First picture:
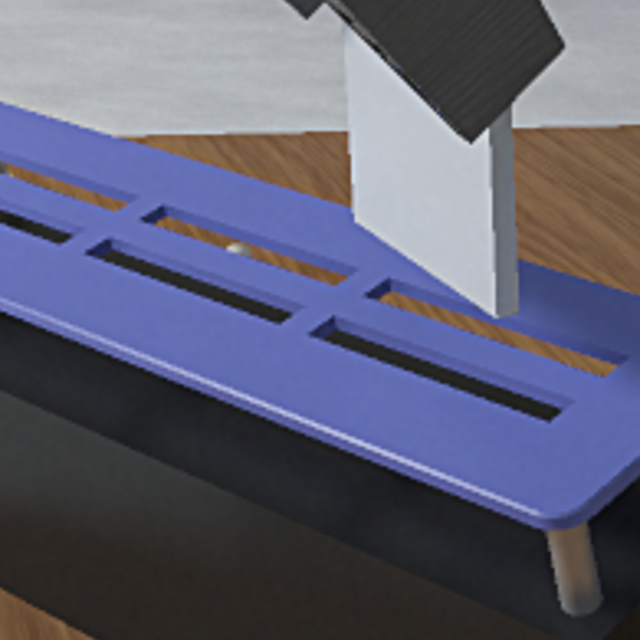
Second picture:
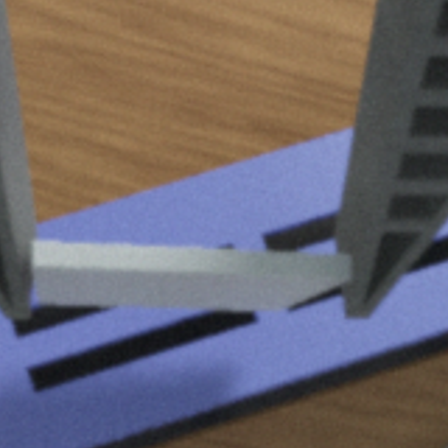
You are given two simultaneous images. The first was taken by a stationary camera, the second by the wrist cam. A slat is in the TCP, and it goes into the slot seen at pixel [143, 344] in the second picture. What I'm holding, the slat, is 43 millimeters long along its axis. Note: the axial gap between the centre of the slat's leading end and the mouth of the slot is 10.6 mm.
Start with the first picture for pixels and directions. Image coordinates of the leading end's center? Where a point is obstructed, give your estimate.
(431, 265)
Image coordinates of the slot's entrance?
(490, 325)
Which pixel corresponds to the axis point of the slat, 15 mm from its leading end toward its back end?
(426, 157)
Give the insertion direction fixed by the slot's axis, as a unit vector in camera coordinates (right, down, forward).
[0.16, 0.91, 0.39]
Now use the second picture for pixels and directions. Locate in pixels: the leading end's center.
(160, 298)
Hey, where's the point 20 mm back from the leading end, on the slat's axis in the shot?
(173, 283)
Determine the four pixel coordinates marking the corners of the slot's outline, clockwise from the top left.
(25, 367), (251, 295), (260, 321), (34, 393)
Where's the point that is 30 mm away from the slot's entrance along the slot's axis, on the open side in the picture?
(147, 292)
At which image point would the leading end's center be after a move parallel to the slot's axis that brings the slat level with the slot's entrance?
(157, 316)
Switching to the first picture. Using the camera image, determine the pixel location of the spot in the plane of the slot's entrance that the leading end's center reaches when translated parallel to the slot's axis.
(446, 333)
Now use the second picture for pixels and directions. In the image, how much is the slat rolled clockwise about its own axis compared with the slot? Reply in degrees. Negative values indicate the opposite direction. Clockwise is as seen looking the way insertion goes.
+19
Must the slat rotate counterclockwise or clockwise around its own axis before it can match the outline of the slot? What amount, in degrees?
19° counterclockwise
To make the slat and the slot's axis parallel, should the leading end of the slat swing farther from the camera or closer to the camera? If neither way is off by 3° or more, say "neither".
Closer
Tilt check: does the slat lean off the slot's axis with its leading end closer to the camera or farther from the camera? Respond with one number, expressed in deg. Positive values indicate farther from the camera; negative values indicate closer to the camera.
+11
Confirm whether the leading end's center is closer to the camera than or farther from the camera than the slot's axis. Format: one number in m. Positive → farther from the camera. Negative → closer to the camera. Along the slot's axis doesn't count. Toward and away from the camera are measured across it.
+0.0056
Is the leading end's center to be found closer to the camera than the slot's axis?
No
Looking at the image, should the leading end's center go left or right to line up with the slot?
Left
